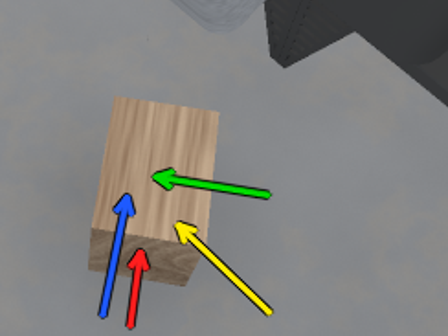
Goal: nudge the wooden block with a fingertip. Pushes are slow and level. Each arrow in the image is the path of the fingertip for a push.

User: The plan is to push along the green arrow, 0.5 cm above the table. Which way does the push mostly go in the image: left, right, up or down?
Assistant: left

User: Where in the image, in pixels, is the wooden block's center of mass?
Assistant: (150, 194)

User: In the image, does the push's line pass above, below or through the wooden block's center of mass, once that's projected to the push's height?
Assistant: Above it

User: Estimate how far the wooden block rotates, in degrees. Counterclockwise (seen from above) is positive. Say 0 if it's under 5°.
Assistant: 49
